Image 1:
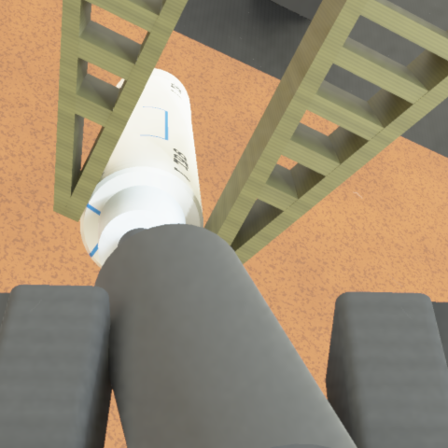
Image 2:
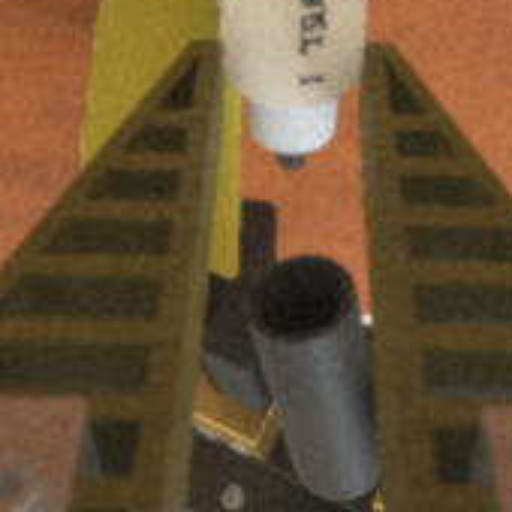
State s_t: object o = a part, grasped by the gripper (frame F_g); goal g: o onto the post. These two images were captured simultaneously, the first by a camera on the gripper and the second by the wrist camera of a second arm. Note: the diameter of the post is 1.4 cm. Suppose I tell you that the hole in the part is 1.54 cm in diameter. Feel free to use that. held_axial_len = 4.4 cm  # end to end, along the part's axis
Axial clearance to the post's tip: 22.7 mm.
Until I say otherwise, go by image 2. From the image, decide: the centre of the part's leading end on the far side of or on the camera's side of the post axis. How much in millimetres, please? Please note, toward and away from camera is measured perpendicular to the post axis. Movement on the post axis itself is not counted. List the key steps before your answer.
Image 2: leading end at (299, 295), post at (291, 161)
Image 1: leading end at (170, 294), post at (139, 266)
Let g be the gap along the axis, d the offset away from image 2's camera, and s the offset to the right in image 2
s ≈ 1.4 mm
In image 2 it looks 21.4 mm out along the axis: 0.75 g - 0.66 d = 21.4
In image 1 it looks 3.0 mm out along the axis: 0.37 g + 0.86 d + 0.34 s = 3.0
Solving: g = 22.6 mm, d = -6.8 mm
Final answer: 6.8 mm to the camera's side
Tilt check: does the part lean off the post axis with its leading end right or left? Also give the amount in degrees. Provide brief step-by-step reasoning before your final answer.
Leading end at (299, 295)
30 mm back along its center line: (329, 408)
If it were straight, that would be at (298, 405)
The difference has a component of 31.1 px right
At about 5.53 px/mm, that's 31.1 / 5.53 = 5.6 mm
Its back end leans asin(5.6 / 30) = 11° that way, so its leading end points left
Final answer: 11 degrees left
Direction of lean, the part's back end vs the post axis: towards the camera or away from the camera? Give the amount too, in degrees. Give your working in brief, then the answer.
Leading end at (299, 295)
30 mm back along its center line: (329, 408)
If it were straight, that would be at (298, 405)
The difference has a component of 3.9 px towards the camera
At about 4.98 px/mm, that's 3.9 / 4.98 = 0.8 mm
Its back end leans asin(0.8 / 30) = 2° that way, so its leading end points away from the camera
Final answer: 2 degrees towards
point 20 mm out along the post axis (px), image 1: (135, 327)
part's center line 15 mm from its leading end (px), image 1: (197, 357)
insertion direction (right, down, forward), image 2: [0.00, -0.82, -0.58]
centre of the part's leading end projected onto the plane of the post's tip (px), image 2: (301, 191)
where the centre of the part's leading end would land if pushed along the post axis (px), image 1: (169, 230)
